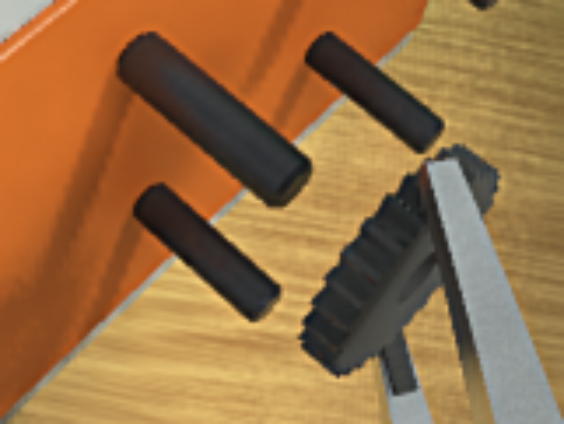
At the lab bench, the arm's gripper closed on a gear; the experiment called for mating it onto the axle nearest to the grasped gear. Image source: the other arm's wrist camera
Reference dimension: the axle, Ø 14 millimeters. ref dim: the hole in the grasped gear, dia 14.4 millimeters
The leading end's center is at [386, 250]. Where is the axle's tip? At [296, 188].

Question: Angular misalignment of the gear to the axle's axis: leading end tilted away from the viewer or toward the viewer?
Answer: away
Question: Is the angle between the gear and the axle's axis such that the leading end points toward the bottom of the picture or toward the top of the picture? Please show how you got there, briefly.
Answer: Leading end at [386, 250]
10 mm back along its center line: [423, 279]
If it were straight, that would be at [423, 281]
The difference has a component of 1.7 px toward the top of the picture
At about 4.93 px/mm, that's 1.7 / 4.93 = 0.3 mm
Its rear end leans asin(0.3 / 10) = 2° that way, so its leading end points toward the bottom of the picture
Final answer: down
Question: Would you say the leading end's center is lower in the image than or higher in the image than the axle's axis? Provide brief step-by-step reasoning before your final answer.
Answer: Leading end at [386, 250], axle at [296, 188]
Gap along the axis ≈ 24.2 mm
Pushed straight on, it lands at [299, 175]
Its miss has a component of 11.8 px toward the top of the picture
Scale that way ≈ 4.71 px/mm
Offset = 11.8 / 4.71 = 2.5 mm
Final answer: higher
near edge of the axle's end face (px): [291, 185]
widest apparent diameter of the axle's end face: 50 px
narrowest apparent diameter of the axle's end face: 12 px
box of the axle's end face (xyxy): [279, 169, 313, 208]
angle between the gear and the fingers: 35°
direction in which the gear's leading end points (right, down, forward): [-0.72, -0.60, 0.35]
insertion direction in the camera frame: [-0.73, -0.64, 0.23]
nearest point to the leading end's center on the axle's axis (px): [381, 261]
